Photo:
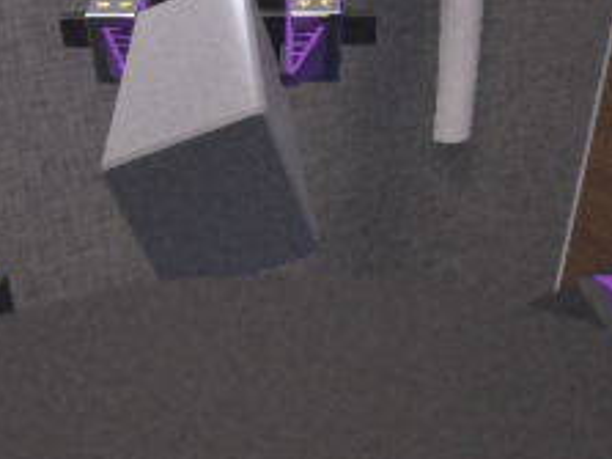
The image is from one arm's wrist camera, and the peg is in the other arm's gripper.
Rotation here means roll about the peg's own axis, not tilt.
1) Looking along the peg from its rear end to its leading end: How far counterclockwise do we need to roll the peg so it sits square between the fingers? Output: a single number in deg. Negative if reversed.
19
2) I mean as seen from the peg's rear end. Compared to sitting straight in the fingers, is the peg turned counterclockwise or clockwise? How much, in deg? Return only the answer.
19° clockwise
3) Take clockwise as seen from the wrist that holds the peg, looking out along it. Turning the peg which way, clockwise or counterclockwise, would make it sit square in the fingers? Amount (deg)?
19° counterclockwise
